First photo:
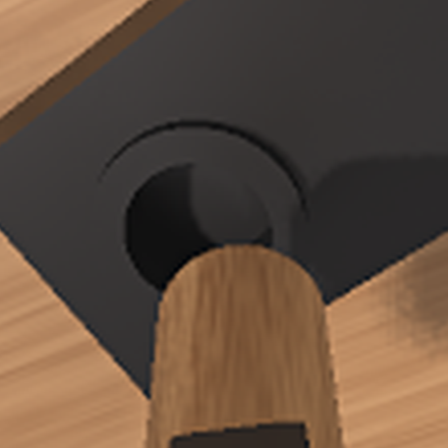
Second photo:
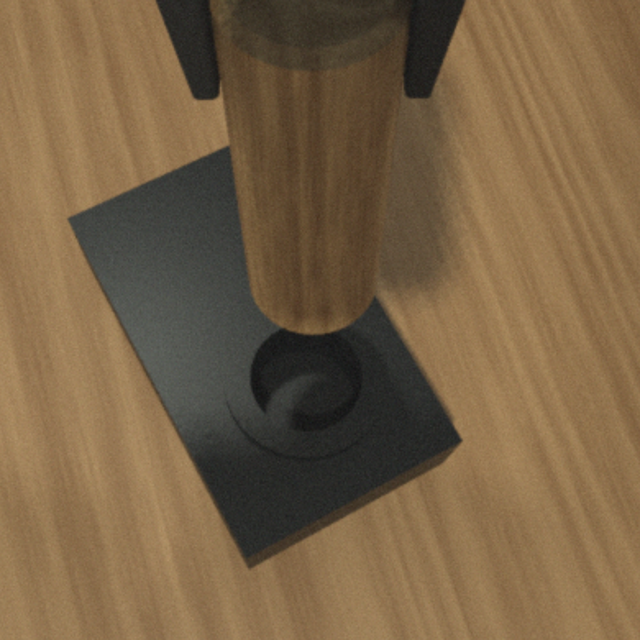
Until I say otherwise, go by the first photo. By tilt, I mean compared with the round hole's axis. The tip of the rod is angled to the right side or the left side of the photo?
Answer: It is angled to the left side.
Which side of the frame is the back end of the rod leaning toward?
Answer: Right
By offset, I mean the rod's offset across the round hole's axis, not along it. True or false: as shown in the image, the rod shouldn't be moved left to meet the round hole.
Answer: False
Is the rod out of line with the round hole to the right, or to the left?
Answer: right
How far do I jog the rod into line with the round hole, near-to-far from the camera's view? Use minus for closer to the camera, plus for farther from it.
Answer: +3.0 mm
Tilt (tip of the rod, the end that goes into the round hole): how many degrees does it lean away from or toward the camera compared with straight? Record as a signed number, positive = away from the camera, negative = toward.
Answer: 4.5°
